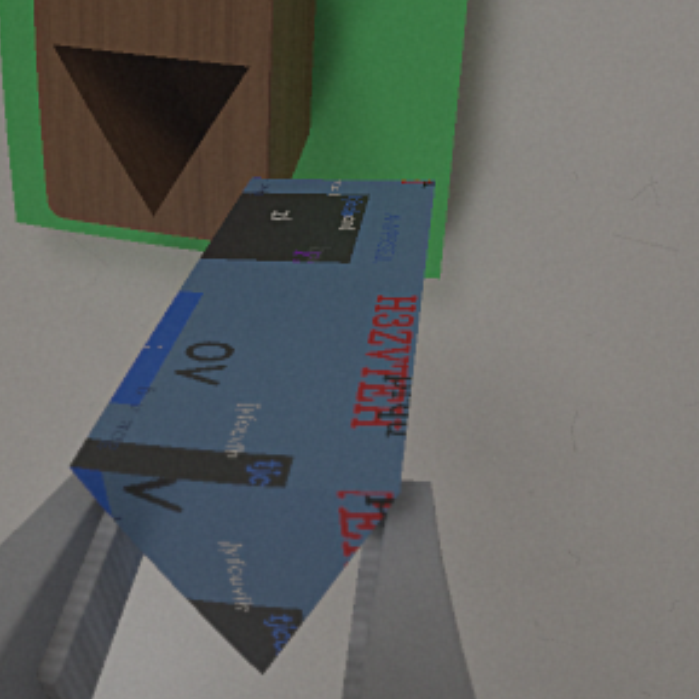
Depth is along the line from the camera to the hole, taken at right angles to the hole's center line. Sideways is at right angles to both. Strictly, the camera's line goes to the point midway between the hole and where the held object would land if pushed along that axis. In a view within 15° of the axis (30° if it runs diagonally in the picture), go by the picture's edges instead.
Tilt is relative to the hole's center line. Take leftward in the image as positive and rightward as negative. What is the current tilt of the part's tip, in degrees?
-3.0°

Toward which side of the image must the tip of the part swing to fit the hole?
Left

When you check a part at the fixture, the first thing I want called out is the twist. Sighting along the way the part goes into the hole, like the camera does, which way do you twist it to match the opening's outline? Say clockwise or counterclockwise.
clockwise

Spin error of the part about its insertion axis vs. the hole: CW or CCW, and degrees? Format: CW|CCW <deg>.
CCW 5.7

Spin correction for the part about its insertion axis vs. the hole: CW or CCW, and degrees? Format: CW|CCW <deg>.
CW 5.7

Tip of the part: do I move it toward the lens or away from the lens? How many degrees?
Toward the lens, 6.3°

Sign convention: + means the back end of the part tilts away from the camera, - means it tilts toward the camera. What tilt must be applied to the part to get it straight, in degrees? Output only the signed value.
+6.3

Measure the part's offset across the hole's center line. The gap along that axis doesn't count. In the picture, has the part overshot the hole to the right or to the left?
It has overshot to the right.

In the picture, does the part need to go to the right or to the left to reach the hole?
It needs to go to the left.

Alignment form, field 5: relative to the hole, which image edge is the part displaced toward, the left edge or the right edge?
Right edge
